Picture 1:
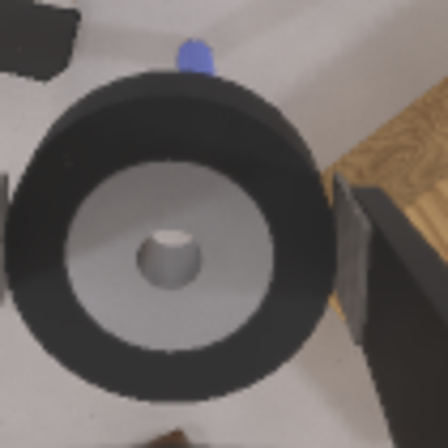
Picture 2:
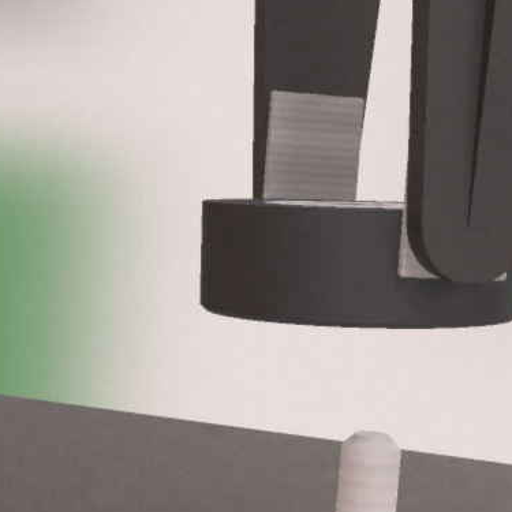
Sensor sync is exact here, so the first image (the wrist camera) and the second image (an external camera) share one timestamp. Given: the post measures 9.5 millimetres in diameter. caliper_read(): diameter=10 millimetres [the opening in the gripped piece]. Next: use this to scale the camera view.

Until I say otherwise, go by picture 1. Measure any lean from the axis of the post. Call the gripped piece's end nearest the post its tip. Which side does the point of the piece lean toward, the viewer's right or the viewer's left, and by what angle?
The viewer's right, 2°
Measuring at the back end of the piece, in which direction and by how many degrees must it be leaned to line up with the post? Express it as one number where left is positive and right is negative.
-2°
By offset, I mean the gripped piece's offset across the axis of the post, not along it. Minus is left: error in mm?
-7.0 mm
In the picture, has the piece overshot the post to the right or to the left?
It has overshot to the left.
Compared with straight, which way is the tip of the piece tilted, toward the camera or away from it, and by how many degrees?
Toward the camera, 2°
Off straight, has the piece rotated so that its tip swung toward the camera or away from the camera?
Toward the camera
